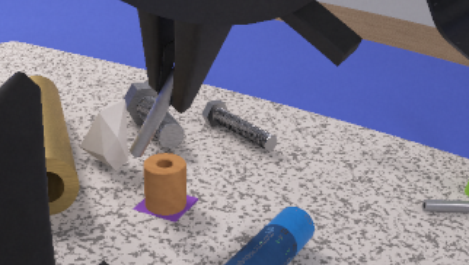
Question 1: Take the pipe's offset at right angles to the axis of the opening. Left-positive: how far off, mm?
13.0 mm
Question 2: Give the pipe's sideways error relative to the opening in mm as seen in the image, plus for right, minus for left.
-13.0 mm
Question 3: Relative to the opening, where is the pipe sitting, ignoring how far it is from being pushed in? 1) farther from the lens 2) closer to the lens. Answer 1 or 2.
2
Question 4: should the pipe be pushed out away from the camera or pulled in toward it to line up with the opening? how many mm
pushed out away from the camera, 5.3 mm
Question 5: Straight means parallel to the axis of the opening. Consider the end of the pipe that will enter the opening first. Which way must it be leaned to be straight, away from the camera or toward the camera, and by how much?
Toward the camera, 16°
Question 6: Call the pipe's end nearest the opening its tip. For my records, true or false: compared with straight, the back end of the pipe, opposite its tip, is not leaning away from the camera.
True
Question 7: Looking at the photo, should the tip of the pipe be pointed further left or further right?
It should be pointed further right.
